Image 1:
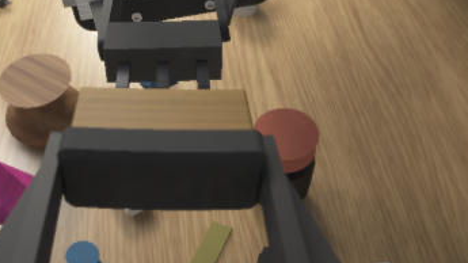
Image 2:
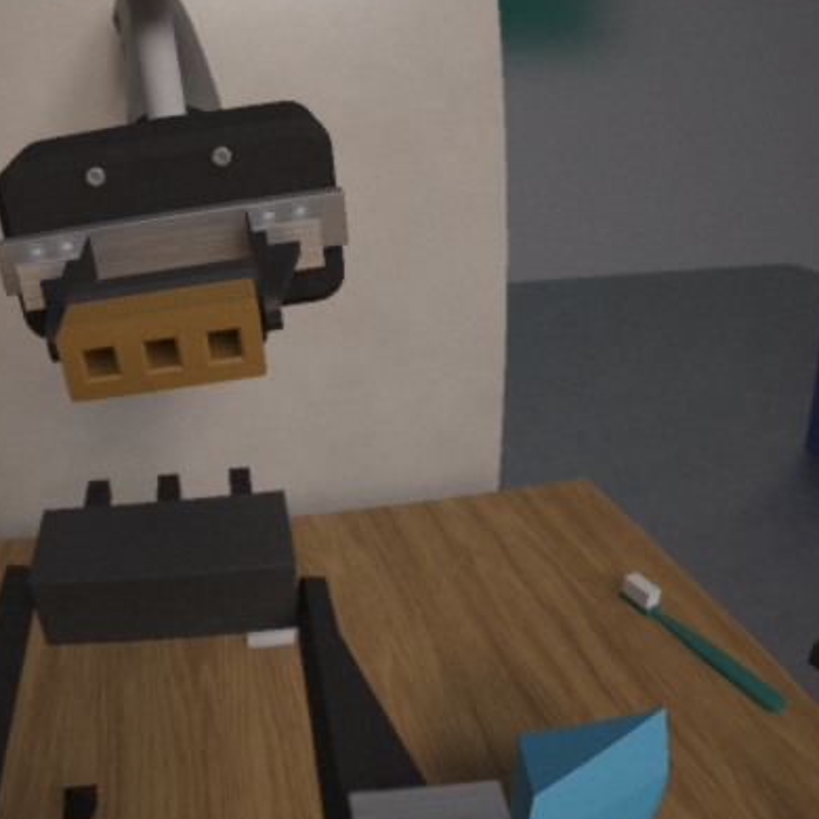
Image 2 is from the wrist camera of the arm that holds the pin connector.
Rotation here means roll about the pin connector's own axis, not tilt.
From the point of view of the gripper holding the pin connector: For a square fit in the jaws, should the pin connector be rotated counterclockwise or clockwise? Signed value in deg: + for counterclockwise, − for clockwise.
-9
